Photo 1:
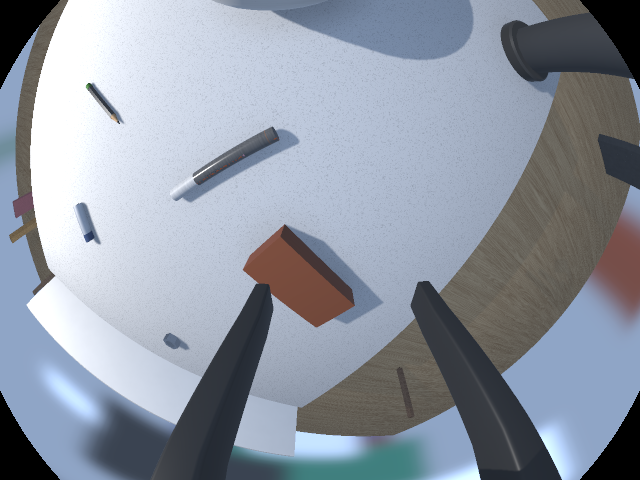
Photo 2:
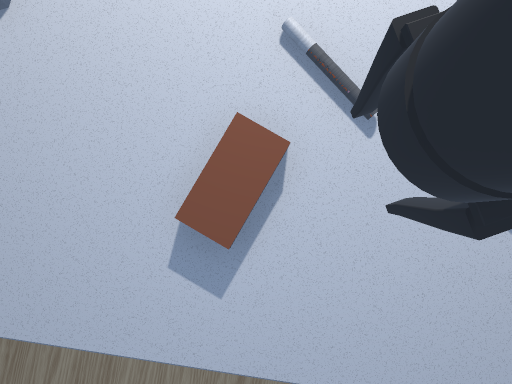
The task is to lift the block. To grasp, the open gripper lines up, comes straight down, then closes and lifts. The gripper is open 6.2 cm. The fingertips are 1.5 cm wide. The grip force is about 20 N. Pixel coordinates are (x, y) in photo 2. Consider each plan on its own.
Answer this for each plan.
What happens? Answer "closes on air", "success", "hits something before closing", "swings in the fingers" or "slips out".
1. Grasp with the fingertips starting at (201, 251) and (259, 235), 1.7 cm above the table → slips out
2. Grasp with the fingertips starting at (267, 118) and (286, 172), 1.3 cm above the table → slips out
